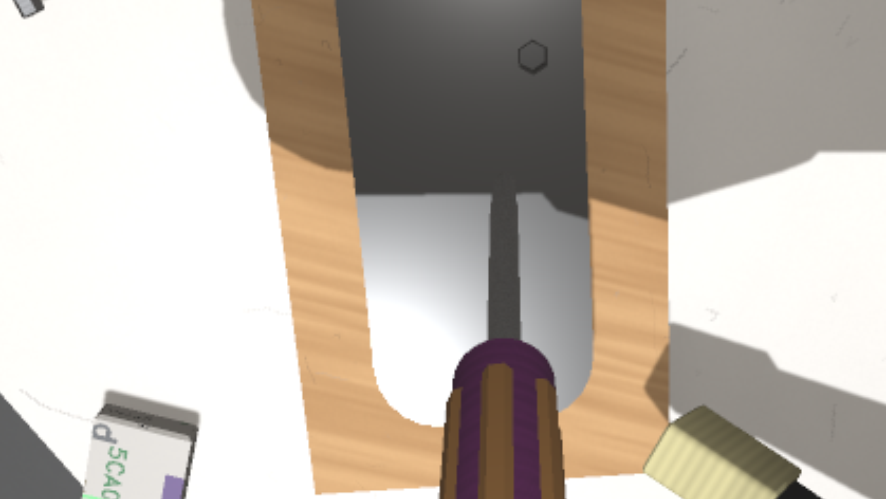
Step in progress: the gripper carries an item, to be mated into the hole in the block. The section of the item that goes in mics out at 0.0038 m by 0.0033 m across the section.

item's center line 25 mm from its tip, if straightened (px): (507, 218)
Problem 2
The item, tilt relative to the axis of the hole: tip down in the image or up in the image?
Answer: up
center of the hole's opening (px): (533, 57)
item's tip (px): (504, 183)
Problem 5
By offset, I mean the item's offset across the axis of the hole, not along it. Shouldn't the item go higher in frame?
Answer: Yes
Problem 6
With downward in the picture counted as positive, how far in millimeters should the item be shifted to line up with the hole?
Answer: -15.7 mm
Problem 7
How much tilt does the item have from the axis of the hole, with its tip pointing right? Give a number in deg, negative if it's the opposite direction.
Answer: 1
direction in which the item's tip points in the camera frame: [0.00, -0.57, 0.82]
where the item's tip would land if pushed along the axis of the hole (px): (502, 166)
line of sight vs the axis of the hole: 6°
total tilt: 9°
